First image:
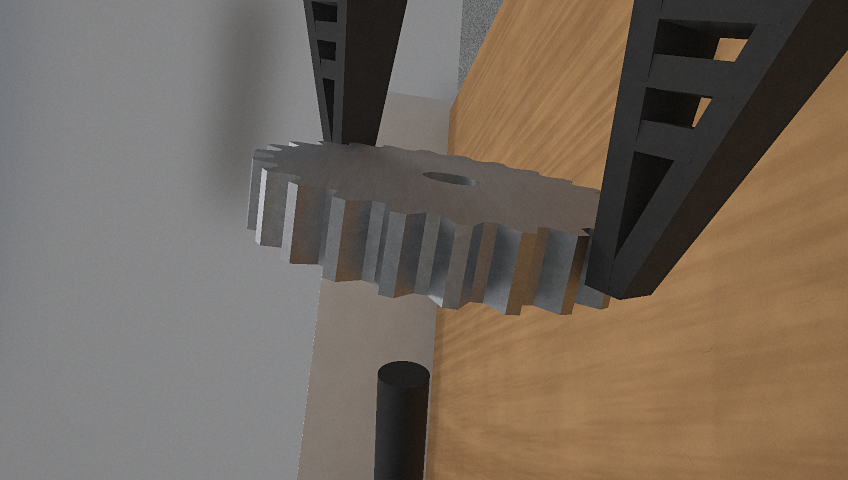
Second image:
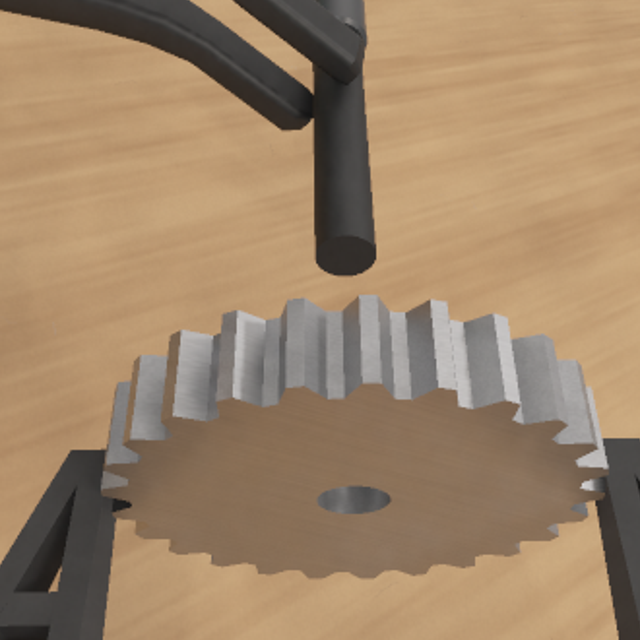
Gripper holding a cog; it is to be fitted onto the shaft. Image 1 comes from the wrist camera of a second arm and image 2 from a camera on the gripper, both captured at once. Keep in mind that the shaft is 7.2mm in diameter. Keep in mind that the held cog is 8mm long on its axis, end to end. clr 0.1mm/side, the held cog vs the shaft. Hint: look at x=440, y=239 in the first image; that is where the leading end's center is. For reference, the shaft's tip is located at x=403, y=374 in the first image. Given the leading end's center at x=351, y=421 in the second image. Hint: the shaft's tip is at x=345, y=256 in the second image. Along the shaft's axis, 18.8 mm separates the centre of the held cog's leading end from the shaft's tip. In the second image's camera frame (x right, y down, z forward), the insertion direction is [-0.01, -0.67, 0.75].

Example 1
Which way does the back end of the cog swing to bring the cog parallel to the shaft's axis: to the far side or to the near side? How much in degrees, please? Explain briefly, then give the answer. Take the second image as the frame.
If it were straight, the cog would be seen about 58° from end-on
It's seen about 65° from end-on
Its back end leans 65 - 58 = 7° to the far side, so its leading end points to the near side
Final answer: Near side, 7°

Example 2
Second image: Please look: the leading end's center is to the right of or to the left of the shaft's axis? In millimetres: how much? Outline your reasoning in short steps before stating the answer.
Leading end at x=351, y=421, shaft at x=345, y=256
Gap along the axis ≈ 18.8 mm
Pushed straight on, it lands at x=345, y=283
Its miss has a component of 1.2 px left
Scale that way ≈ 8.46 px/mm
Offset = 1.2 / 8.46 = 0.1 mm
Final answer: Left, 0.1 mm

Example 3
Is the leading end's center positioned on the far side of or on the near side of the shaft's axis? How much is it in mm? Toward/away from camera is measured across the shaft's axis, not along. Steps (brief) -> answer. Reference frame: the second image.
The second image: leading end at x=351, y=421, shaft at x=345, y=256
The first image: leading end at x=440, y=239, shaft at x=403, y=374
Let g be the gap along the axis, d the offset away from the second image's camera, and s the offset to the right in the second image
s ≈ -0.1 mm
In the second image it looks 17.3 mm out along the axis: 0.75 g + 0.66 d = 17.3
In the first image it looks 4.0 mm across the axis (right is positive): 0.8 d - 0.6 s = 4.0
Solving: g = 18.7 mm, d = 4.9 mm
Final answer: Far side, 4.9 mm
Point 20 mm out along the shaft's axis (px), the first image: x=410, y=236
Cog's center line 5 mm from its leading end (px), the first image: x=446, y=203
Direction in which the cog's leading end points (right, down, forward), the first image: [-0.16, 0.95, 0.26]
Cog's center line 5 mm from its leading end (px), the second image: x=352, y=468
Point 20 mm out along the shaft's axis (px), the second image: x=352, y=406
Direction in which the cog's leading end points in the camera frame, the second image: [-0.01, -0.75, 0.66]
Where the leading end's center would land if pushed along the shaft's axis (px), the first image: x=432, y=365

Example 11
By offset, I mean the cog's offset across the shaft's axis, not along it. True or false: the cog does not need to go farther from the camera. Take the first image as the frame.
True

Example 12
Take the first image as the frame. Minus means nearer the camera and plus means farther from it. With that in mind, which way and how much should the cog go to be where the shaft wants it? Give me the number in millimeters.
-2.9 mm
